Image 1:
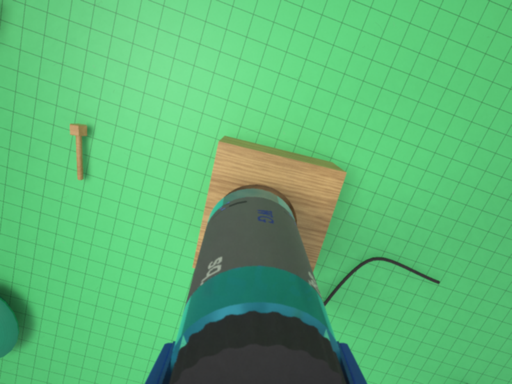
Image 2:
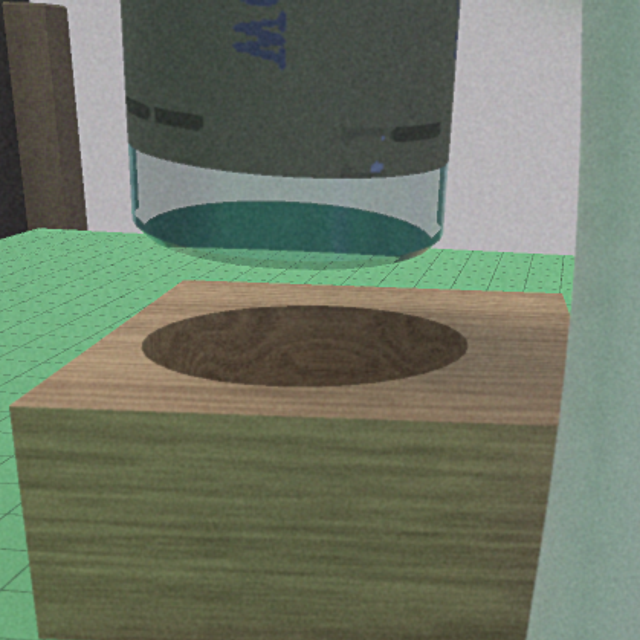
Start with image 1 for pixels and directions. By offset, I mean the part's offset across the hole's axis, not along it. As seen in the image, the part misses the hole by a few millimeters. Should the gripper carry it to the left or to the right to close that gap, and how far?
To the right, 2 mm
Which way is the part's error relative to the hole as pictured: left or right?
Left
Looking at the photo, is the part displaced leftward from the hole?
Yes
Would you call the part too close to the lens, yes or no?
Yes
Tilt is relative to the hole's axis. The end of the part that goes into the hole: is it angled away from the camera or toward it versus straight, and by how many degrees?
Toward the camera, 4.9°
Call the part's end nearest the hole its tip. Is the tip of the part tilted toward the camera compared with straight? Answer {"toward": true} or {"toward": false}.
{"toward": true}
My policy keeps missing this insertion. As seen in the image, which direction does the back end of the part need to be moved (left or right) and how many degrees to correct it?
Left, 1.9 degrees
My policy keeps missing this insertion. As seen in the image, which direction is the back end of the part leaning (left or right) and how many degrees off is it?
Right, 1.9 degrees
